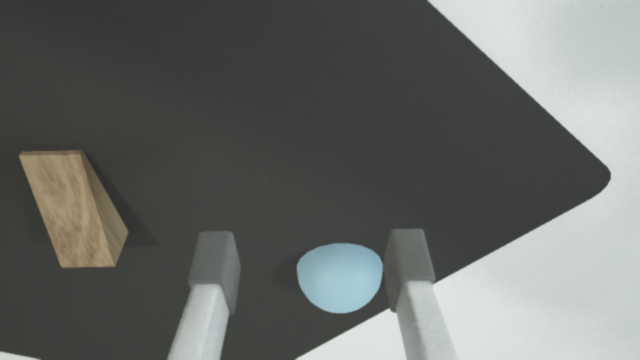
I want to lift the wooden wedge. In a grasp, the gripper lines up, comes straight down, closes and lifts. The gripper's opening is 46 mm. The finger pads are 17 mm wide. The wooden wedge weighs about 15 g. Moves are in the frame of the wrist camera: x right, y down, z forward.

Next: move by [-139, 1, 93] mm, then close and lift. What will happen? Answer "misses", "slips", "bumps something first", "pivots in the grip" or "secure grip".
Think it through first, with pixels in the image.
Open fingertips: [15, 220] and [101, 219]
Their height above the table: 8 mm
Way in: a finger hits the wooden wedge at [109, 248].
Answer: bumps something first
